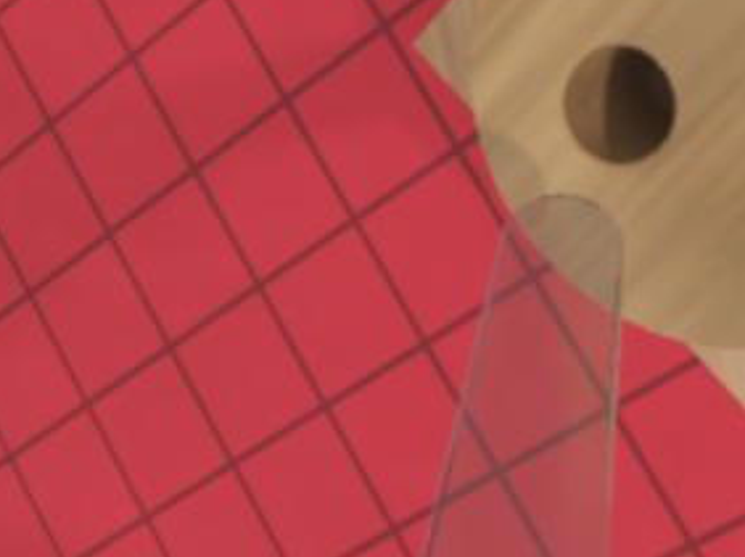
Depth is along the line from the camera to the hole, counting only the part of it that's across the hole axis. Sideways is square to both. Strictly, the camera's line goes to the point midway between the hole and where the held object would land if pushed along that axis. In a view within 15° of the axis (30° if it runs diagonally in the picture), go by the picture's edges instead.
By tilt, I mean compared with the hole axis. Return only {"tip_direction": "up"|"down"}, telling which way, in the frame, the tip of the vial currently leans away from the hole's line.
{"tip_direction": "up"}

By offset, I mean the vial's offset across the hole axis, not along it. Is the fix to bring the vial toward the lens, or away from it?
Toward the lens, 8.5 mm.

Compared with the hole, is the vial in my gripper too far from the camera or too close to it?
It's too far from the camera.

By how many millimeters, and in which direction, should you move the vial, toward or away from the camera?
8.5 mm toward the camera

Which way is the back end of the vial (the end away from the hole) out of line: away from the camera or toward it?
Toward it

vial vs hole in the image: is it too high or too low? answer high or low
low

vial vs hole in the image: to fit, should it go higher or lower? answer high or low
high
